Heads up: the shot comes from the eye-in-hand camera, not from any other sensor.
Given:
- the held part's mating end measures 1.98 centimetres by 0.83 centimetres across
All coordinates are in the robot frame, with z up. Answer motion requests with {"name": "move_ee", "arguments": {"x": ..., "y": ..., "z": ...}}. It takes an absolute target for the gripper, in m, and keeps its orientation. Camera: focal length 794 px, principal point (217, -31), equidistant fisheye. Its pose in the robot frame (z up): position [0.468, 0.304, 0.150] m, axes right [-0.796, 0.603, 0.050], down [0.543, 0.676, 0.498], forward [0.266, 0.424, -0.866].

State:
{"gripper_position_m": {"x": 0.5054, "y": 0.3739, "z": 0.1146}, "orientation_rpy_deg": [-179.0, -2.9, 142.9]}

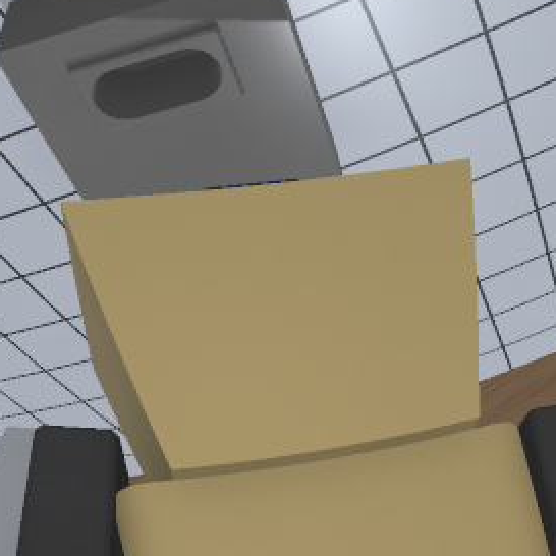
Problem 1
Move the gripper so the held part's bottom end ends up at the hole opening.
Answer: {"name": "move_ee", "arguments": {"x": 0.5166, "y": 0.3666, "z": 0.0861}}
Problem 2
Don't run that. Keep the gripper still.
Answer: {"name": "move_ee", "arguments": {"x": 0.5054, "y": 0.3739, "z": 0.1146}}
